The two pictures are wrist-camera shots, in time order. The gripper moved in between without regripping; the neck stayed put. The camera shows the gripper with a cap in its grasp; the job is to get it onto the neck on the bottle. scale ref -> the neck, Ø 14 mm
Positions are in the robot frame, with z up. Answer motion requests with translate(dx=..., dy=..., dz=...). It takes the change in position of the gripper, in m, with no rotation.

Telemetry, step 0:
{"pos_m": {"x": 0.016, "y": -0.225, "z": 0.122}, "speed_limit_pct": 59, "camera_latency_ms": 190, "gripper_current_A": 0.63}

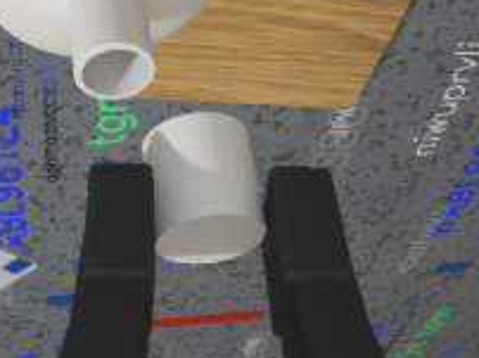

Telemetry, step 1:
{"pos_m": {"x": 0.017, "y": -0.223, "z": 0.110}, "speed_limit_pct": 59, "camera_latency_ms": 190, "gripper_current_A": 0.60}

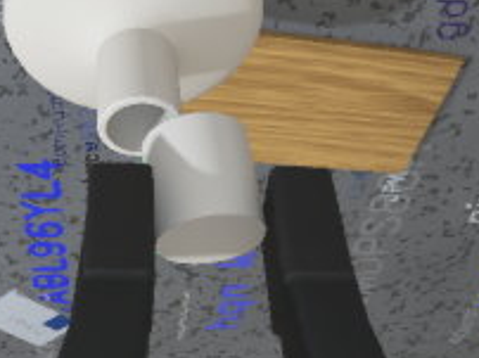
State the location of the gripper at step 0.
{"x": 0.016, "y": -0.225, "z": 0.122}

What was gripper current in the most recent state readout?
0.60 A

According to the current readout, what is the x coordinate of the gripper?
0.017

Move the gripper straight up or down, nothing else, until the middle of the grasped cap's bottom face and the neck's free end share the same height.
translate(dx=0.000, dy=0.000, dz=-0.003)

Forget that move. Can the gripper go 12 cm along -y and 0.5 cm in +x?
translate(dx=0.005, dy=-0.120, dz=0.000)
